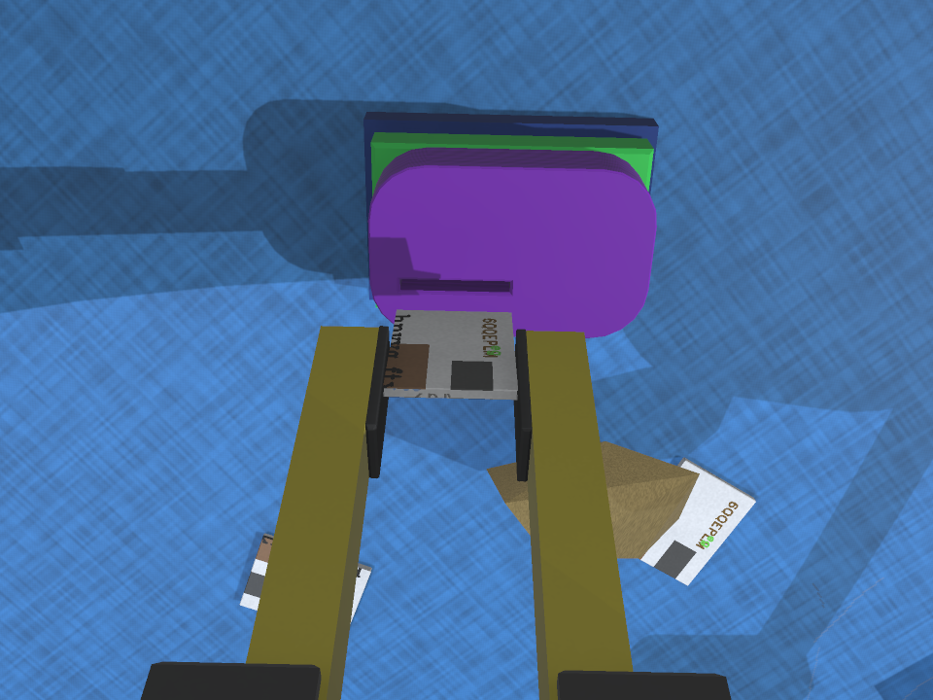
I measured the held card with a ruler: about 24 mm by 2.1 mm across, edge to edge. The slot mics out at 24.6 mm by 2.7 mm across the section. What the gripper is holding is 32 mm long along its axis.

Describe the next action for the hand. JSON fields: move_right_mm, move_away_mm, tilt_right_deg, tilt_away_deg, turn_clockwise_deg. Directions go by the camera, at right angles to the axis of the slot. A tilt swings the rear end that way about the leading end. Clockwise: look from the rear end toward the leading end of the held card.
{"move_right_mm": 0.0, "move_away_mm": -0.3, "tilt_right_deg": 0, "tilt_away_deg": 0, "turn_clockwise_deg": 0}
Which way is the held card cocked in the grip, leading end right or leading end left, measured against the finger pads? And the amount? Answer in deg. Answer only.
0°
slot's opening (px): (455, 286)
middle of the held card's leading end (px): (454, 315)
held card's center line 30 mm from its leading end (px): (450, 388)
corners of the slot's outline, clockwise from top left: (399, 280), (510, 282), (509, 293), (400, 291)
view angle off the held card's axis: 26°
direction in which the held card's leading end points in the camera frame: [0.01, -0.47, 0.88]
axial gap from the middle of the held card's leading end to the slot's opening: 13.9 mm
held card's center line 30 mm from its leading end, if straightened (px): (451, 388)
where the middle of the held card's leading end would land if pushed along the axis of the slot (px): (455, 287)
